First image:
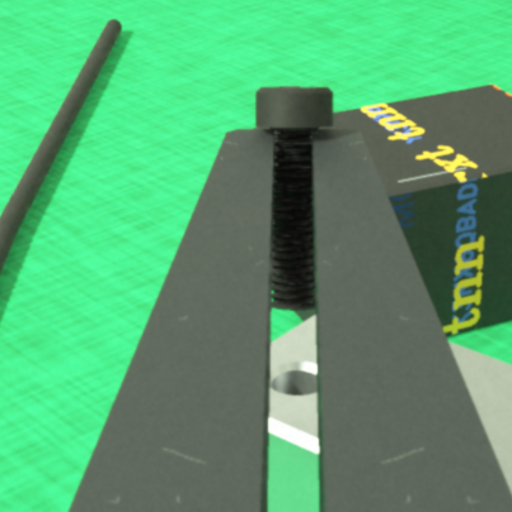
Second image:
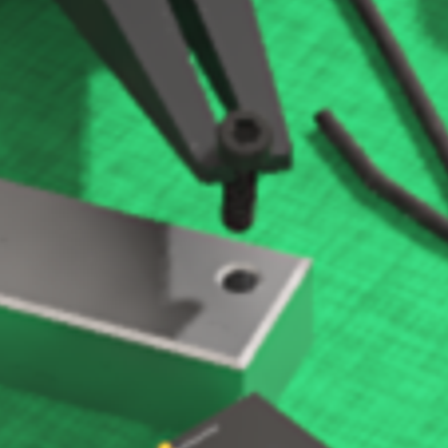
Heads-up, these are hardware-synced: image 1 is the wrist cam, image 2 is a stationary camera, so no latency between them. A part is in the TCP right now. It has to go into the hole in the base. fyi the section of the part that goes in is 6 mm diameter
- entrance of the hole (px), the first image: (298, 378)
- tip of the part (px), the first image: (293, 306)
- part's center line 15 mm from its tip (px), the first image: (294, 182)
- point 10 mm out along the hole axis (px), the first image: (297, 308)
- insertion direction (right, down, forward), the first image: [0.00, 0.92, 0.40]
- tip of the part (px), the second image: (237, 219)
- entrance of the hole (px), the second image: (239, 278)
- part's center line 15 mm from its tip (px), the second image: (241, 170)
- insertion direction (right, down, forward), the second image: [-0.04, 0.67, 0.74]
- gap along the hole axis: 11.2 mm
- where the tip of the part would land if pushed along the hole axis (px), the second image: (239, 270)
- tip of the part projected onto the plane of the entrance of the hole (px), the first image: (294, 386)
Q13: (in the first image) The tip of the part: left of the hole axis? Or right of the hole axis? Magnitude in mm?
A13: 0.5 mm left
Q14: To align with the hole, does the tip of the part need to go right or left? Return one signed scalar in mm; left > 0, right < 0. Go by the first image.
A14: -0.5
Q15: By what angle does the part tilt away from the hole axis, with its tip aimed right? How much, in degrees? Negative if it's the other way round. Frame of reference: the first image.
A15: 0
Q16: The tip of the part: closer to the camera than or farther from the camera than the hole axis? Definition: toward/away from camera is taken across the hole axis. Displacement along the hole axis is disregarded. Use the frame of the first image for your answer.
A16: closer
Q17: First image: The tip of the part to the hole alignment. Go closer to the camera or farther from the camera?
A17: farther
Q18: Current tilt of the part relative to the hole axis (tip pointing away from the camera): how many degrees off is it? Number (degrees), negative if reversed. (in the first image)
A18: -19
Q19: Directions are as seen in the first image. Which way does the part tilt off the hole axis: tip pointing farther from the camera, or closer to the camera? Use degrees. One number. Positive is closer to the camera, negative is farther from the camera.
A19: 19
